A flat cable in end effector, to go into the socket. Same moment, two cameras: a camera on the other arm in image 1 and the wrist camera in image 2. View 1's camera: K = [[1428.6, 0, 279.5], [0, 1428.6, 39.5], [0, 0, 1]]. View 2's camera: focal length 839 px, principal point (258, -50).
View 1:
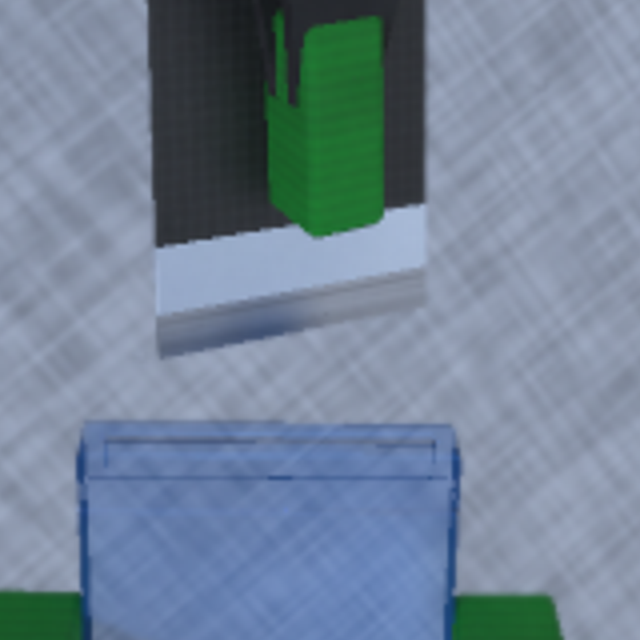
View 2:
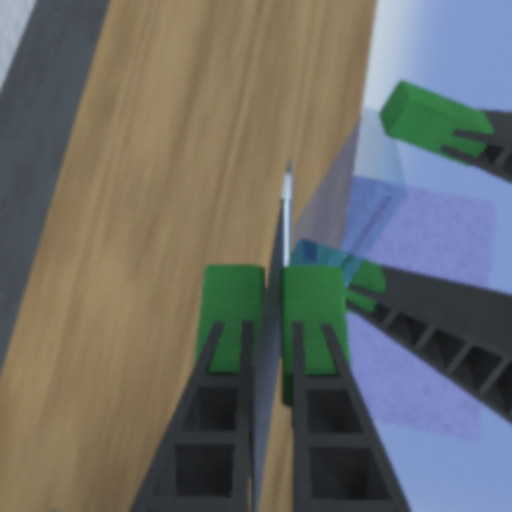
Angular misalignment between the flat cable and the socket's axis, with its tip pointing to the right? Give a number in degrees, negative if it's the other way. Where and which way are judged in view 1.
1
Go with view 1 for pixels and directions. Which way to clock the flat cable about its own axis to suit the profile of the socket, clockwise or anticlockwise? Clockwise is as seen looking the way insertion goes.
Clockwise
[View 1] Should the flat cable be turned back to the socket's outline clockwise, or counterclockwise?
clockwise
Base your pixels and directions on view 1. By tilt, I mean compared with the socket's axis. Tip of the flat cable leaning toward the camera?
Yes
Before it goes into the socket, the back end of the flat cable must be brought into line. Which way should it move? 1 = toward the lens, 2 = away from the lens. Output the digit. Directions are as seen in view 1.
1
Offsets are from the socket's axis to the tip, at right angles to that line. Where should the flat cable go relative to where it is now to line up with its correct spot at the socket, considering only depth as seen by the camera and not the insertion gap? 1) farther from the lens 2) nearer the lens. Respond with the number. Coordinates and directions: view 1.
2
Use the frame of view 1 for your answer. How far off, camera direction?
12.6 mm too far from the camera.
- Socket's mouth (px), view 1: (269, 437)
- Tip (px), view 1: (297, 330)
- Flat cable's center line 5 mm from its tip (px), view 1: (296, 277)
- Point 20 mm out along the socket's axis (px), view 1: (271, 212)
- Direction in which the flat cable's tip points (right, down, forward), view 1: [0.01, 0.98, 0.19]
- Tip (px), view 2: (289, 230)
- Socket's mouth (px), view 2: (349, 257)
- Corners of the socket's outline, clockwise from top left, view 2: (385, 196), (391, 199), (316, 313), (310, 311)
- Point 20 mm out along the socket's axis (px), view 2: (359, 352)
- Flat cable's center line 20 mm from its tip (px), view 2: (274, 321)
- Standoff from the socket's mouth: 2.9 mm
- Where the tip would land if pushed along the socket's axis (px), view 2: (288, 218)
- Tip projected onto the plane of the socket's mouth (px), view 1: (296, 359)
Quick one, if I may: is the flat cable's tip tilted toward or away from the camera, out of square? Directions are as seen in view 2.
Away
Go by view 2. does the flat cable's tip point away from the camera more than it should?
yes
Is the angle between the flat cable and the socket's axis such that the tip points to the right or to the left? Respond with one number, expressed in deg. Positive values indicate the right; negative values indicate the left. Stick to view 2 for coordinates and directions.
6
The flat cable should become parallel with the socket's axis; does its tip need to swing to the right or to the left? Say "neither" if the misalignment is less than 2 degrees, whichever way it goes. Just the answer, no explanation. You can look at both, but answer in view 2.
Left
